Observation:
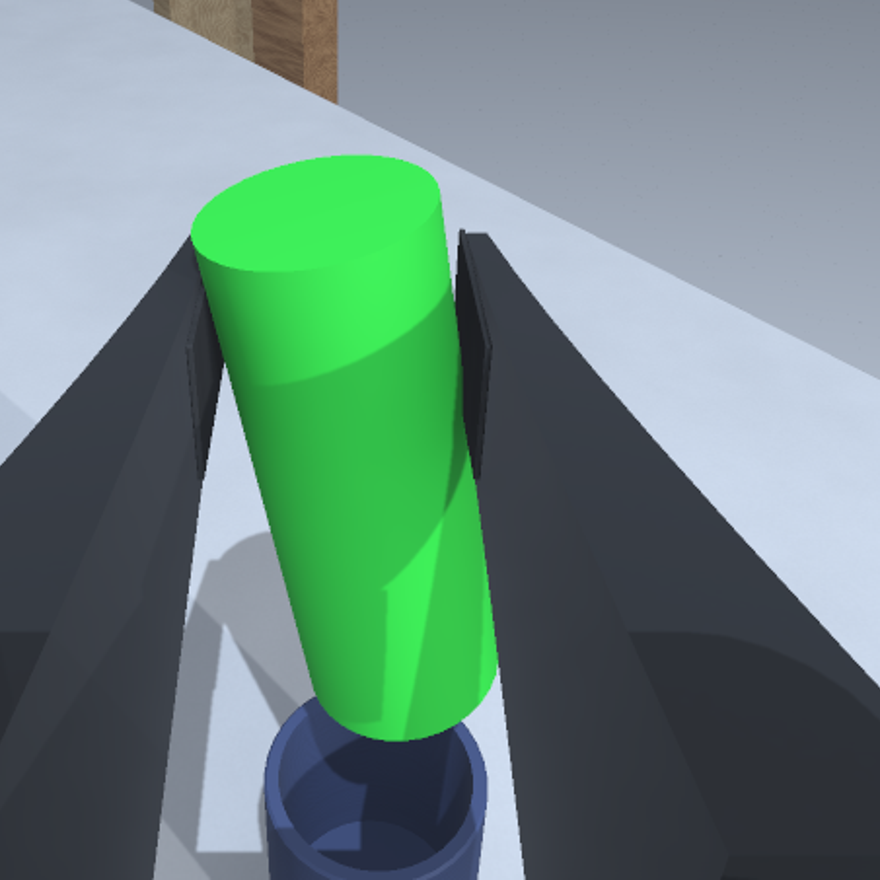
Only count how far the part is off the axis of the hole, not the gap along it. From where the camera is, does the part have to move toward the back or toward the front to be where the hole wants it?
front
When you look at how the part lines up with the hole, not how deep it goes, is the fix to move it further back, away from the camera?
No
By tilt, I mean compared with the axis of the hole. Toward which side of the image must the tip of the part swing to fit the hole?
Left
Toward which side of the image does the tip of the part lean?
Right
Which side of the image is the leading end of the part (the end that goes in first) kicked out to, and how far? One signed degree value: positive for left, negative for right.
-9°
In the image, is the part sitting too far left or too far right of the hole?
Right
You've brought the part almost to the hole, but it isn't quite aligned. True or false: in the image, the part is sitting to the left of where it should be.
False
